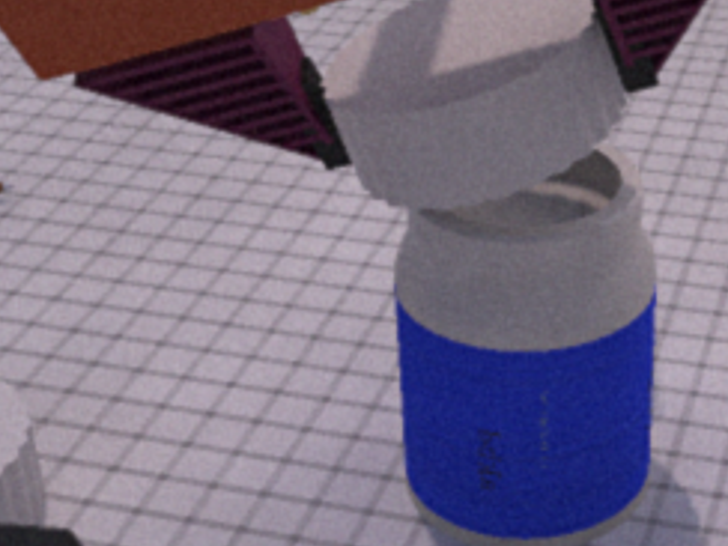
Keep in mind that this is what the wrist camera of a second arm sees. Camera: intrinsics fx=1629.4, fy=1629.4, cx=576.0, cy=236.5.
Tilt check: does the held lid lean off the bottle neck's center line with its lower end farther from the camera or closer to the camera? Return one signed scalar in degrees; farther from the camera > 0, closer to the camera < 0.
0

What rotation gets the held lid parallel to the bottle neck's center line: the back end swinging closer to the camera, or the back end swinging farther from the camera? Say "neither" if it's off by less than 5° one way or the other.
neither

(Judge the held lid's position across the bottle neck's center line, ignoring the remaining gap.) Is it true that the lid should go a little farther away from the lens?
Yes

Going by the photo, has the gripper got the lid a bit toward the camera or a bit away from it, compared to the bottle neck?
A bit toward the camera, 6 mm.

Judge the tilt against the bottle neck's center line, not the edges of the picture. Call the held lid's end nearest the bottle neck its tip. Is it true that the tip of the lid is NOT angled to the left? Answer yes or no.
yes

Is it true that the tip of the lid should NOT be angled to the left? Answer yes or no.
no
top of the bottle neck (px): [524, 178]
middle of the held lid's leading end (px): [491, 132]
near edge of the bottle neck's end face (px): [526, 236]
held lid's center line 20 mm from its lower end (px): [459, 43]
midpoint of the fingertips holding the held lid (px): [489, 117]
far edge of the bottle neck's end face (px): [522, 127]
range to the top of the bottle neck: 33.5 cm
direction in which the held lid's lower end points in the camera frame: [0.28, 0.82, 0.50]
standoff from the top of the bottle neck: 14 mm
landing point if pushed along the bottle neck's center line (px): [493, 193]
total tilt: 17°
